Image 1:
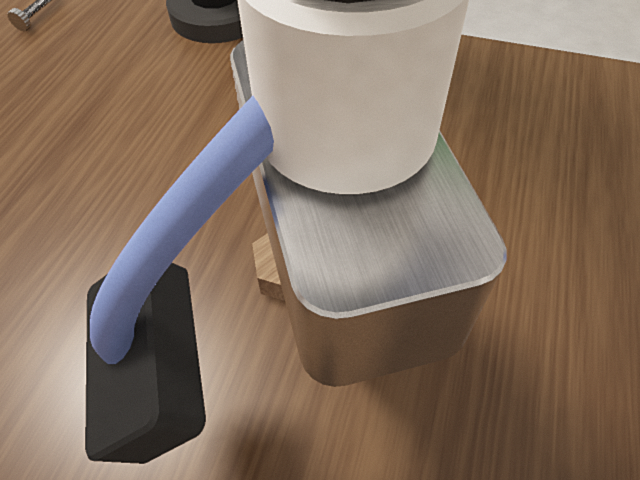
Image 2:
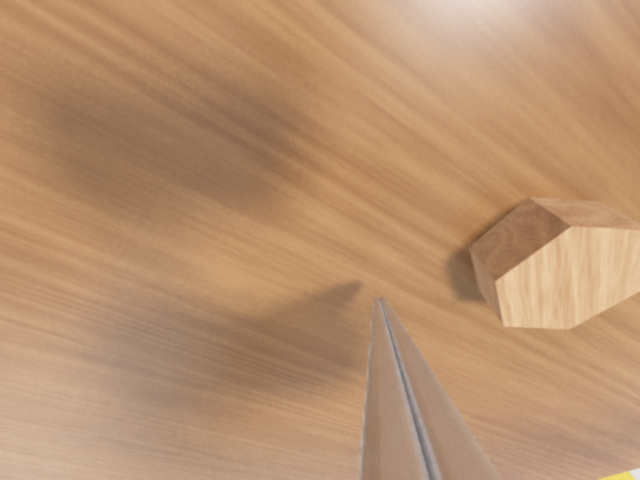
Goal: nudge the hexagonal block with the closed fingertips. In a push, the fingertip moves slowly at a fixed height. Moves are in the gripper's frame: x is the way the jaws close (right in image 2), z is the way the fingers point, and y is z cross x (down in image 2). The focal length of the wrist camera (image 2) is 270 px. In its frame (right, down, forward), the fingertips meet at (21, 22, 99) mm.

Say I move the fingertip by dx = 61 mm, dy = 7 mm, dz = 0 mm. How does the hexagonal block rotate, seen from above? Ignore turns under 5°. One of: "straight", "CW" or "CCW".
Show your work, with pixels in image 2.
The push goes from (378, 301) to (538, 313).
In image 2, it goes mostly right.
The center of mass is at (550, 266). Projected to the push's height, it's at (558, 274).
The push's line passes below the center of mass.
Pushing right, below the center of mass, turns it counterclockwise.
Answer: CCW

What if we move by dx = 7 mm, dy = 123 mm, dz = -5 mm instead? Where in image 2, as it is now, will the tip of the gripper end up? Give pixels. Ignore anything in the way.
(369, 449)

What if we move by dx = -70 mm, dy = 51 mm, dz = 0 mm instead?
(218, 376)

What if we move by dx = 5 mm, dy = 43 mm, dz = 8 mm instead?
(375, 352)
